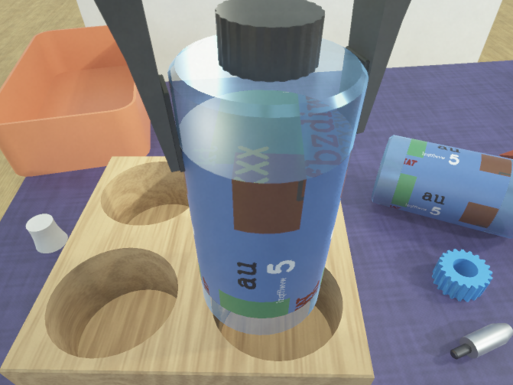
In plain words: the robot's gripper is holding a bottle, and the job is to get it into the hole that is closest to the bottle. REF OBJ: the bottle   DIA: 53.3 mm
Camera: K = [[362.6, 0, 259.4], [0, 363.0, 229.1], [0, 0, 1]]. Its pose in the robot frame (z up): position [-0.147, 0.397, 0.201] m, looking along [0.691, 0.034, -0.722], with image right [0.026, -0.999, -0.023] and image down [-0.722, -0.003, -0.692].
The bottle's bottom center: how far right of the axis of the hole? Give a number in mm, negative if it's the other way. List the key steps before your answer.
Bottom at [260, 284], hole at [276, 297]
Gap along the axis ≈ 4.4 mm
Pushed straight in, it lands at [260, 290]
Its miss has a component of 15.8 px left
Scale that way ≈ 2.13 px/mm
Offset = 15.8 / 2.13 = 7.4 mm
Answer: -7.4

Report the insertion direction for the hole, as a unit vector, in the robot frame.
[0.00, 0.00, -1.00]

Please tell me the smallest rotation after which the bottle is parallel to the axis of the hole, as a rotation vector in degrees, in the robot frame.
[-2, -1, 0]

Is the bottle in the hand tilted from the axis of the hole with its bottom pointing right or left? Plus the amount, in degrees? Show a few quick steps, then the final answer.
Bottom at [260, 284]
50 mm back along its center line: [263, 204]
If it were straight, that would be at [257, 204]
The difference has a component of 5.6 px right
At about 2.73 px/mm, that's 5.6 / 2.73 = 2.1 mm
Its top leans asin(2.1 / 50) = 2° that way, so its bottom points left
Answer: Left, 2 degrees

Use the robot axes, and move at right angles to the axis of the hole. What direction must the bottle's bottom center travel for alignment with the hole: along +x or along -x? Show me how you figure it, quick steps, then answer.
Move right ≈ 7.4 mm, along [0.02, -1.00, 0.00]
Move farther from the camera ≈ -4.4 mm, along [1.00, 0.02, 0.00]
x: 7.4 × 0.02 + -4.4 × 1.0 = -4.3 mm
Answer: -x

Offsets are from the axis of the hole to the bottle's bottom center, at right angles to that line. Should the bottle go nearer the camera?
Yes

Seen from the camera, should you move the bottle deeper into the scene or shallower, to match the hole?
Shallower
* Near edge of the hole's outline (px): [278, 361]
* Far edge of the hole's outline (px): [275, 248]
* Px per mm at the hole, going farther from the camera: 1.8
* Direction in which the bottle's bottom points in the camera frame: [-0.02, 0.70, 0.72]
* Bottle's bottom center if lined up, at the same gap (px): [276, 292]
